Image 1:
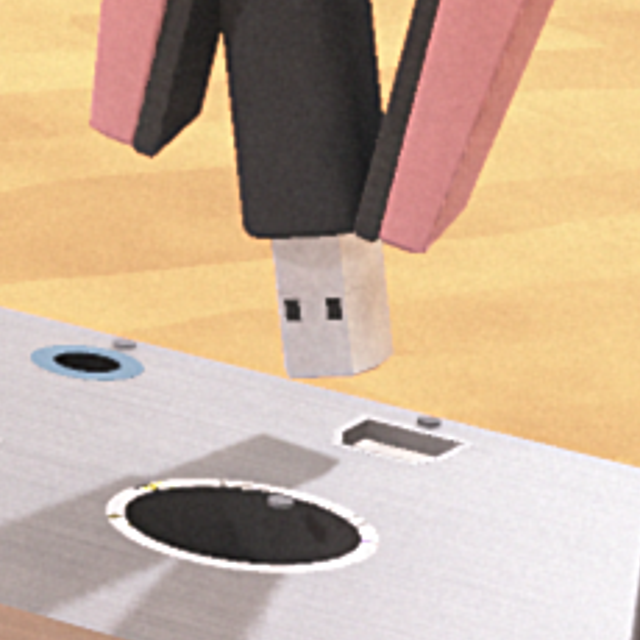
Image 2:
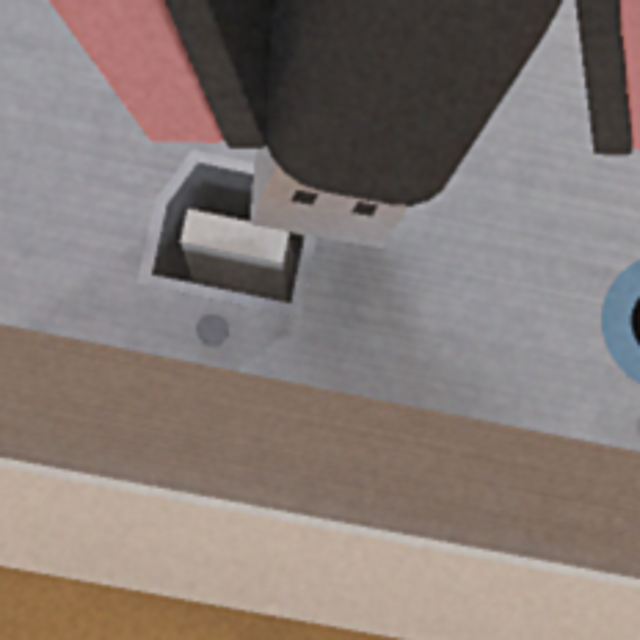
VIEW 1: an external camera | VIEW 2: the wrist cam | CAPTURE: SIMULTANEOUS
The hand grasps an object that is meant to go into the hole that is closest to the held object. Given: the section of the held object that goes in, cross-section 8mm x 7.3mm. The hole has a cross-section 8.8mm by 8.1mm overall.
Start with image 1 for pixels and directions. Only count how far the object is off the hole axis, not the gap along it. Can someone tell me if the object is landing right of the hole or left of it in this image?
It's landing left of it.

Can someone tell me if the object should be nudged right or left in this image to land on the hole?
It should be nudged right.

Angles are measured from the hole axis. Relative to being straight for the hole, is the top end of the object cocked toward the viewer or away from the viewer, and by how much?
Away from the viewer, 5°

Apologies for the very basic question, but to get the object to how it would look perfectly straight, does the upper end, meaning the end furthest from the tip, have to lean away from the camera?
No

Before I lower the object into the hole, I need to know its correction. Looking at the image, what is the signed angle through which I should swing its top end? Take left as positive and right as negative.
-13°

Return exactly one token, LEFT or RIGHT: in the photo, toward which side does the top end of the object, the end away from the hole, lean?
LEFT
